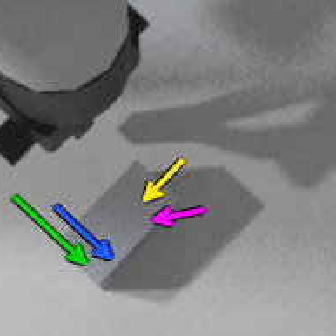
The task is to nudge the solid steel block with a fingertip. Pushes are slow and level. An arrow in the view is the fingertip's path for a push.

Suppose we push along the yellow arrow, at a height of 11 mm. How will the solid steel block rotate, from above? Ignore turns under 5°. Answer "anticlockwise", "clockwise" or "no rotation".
no rotation
